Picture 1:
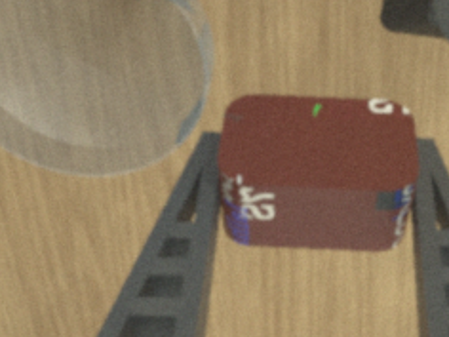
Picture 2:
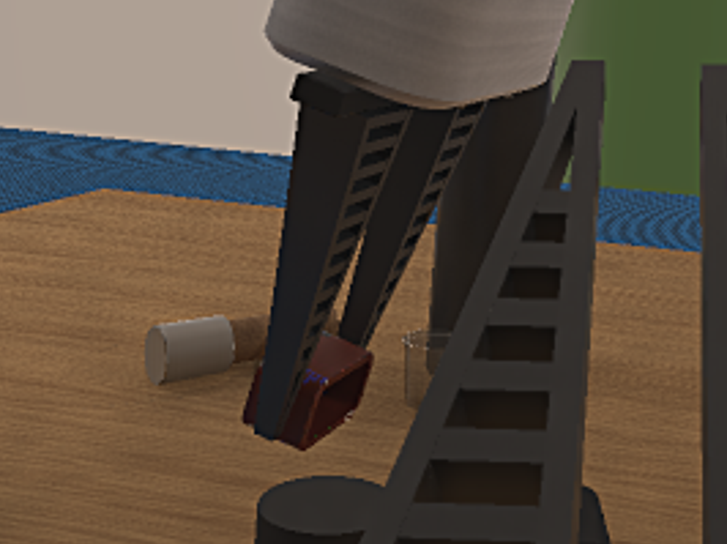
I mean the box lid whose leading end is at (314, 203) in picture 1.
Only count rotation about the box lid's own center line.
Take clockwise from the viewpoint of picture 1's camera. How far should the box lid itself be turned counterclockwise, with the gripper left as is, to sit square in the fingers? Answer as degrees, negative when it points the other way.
0.0
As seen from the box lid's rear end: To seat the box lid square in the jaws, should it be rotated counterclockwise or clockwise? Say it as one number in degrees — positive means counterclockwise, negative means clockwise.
0.0
